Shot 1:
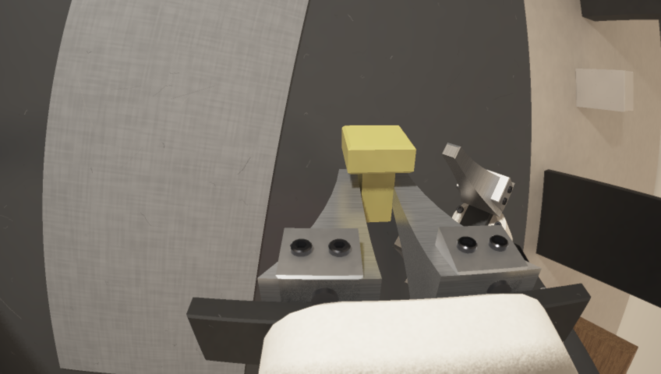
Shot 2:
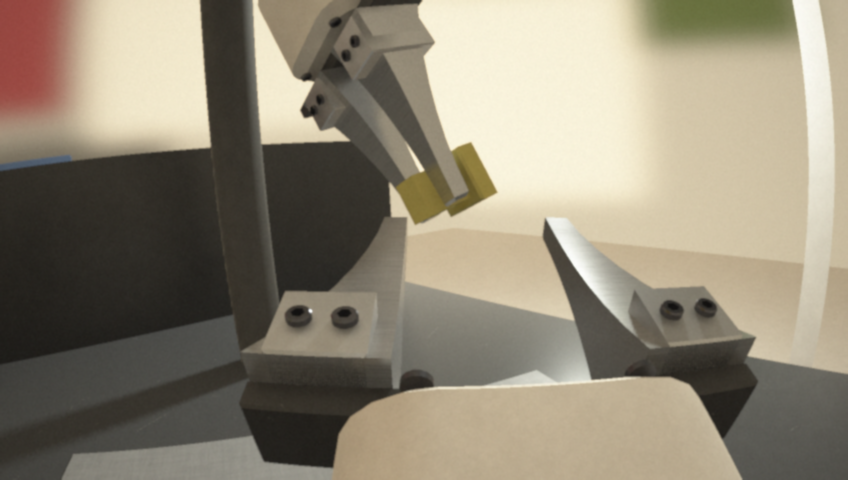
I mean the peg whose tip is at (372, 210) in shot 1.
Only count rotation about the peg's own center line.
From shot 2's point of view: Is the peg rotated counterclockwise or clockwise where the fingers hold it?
Clockwise
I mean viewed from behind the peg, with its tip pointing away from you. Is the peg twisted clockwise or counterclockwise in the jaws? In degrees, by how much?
Counterclockwise, 3°
